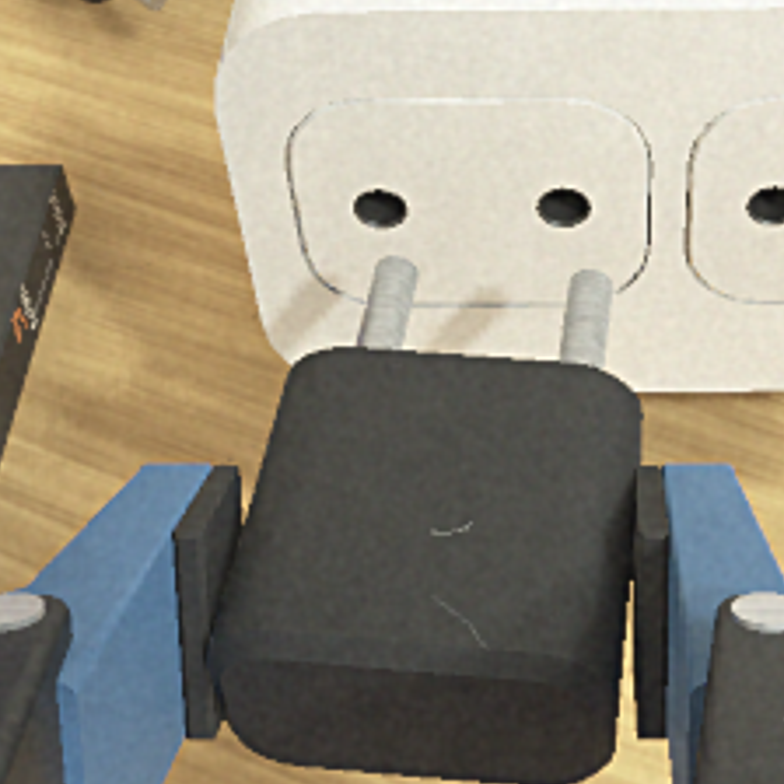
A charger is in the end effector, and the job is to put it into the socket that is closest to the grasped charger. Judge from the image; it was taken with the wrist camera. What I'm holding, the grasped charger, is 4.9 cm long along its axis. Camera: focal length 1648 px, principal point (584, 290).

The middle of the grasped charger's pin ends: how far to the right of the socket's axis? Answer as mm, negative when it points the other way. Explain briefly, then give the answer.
Leading end at (494, 274), socket at (472, 208)
Gap along the axis ≈ 12.2 mm
Pushed straight in, it lands at (499, 189)
Its miss has a component of 25.7 px right
Scale that way ≈ 9.72 px/mm
Offset = 25.7 / 9.72 = 2.6 mm
Final answer: 2.6
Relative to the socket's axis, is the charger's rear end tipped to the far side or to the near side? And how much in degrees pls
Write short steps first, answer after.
If it were straight, the charger would be seen about 46° from end-on
It's seen about 47° from end-on
Its rear end leans 47 - 46 = 1° to the far side, so its leading end points to the near side
Final answer: Far side, 1 deg
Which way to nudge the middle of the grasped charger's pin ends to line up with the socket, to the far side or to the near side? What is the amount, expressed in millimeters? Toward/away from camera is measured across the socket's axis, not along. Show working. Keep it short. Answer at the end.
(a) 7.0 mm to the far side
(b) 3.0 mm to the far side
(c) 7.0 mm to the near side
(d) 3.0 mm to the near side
Leading end at (494, 274), socket at (472, 208)
Gap along the axis ≈ 12.2 mm
Pushed straight in, it lands at (499, 189)
Its miss has a component of 21.1 px to the near side
Scale that way ≈ 7.1 px/mm
Offset = 21.1 / 7.1 = 3.0 mm
Final answer: b
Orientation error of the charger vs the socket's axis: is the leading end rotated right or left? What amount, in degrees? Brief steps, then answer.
Leading end at (494, 274)
30 mm back along its center line: (447, 527)
If it were straight, that would be at (481, 527)
The difference has a component of 33.8 px left
At about 11.82 px/mm, that's 33.8 / 11.82 = 2.9 mm
Its rear end leans asin(2.9 / 30) = 6° that way, so its leading end points right
Final answer: Right, 6 deg
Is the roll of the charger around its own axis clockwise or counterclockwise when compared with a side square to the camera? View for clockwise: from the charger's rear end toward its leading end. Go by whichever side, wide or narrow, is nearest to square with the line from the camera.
Counterclockwise
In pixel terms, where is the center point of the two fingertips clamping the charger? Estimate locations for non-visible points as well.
(439, 562)
